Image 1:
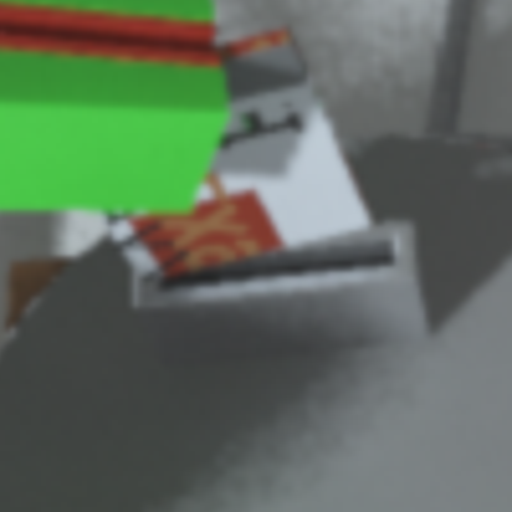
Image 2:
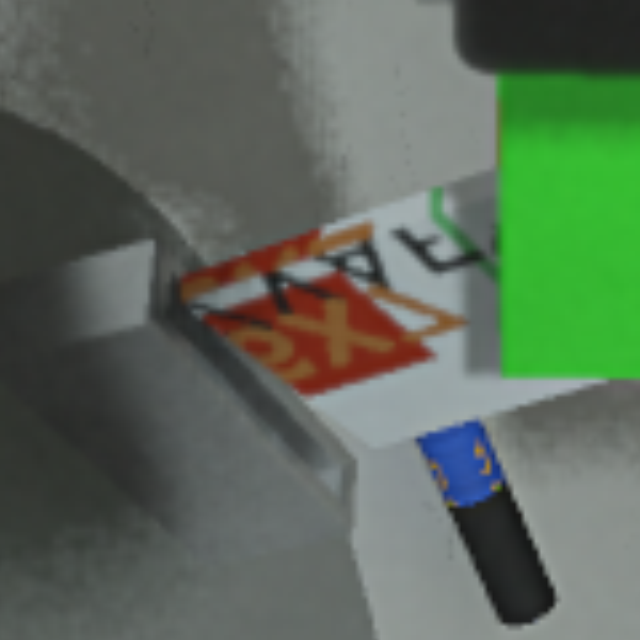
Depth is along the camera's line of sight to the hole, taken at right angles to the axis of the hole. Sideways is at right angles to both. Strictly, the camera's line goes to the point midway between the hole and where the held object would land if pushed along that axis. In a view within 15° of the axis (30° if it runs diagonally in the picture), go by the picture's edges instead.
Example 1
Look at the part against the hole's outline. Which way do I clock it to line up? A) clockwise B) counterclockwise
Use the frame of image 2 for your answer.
A

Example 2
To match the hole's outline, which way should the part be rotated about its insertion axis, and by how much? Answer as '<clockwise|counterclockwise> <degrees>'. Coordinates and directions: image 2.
clockwise 6

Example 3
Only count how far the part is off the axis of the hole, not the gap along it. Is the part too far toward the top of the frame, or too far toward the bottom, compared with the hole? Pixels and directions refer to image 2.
Too far toward the top

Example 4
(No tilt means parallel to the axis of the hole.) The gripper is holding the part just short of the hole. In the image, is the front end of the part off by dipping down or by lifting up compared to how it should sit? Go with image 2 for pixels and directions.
down

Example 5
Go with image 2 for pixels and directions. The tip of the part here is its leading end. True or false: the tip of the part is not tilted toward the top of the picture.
True

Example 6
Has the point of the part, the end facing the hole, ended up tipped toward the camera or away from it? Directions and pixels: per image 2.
Away from it
